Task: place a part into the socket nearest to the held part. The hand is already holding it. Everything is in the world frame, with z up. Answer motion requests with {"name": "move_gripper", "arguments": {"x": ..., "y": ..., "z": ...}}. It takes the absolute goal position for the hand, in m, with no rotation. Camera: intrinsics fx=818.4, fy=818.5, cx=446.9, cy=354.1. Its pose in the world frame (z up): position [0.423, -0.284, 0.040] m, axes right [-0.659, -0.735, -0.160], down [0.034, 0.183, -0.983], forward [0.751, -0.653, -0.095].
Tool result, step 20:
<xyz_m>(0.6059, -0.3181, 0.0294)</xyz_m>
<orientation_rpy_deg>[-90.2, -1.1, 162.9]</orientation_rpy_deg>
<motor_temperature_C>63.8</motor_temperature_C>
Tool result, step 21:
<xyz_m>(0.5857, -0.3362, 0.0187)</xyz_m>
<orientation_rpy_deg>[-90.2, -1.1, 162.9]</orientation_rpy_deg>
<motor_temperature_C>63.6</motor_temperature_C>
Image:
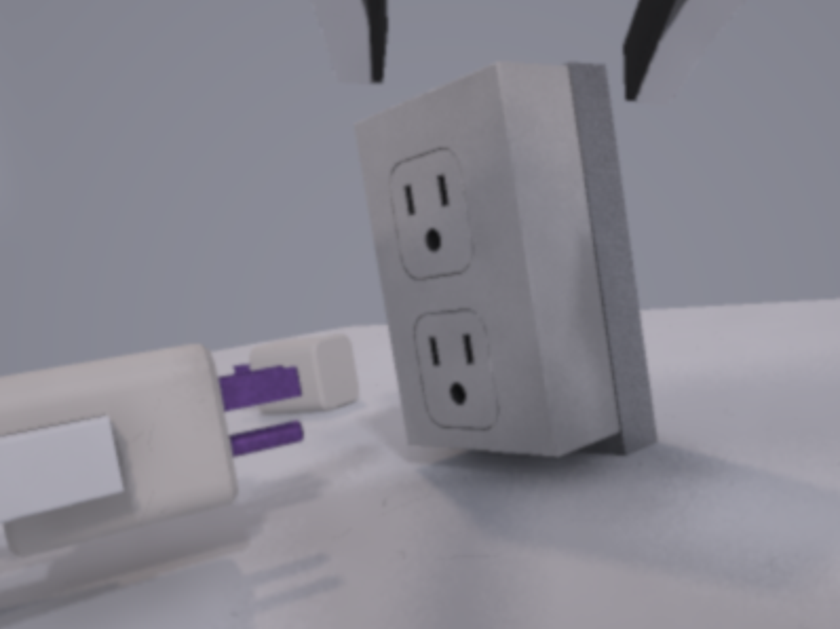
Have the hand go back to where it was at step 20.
{"name": "move_gripper", "arguments": {"x": 0.6059, "y": -0.3181, "z": 0.0294}}
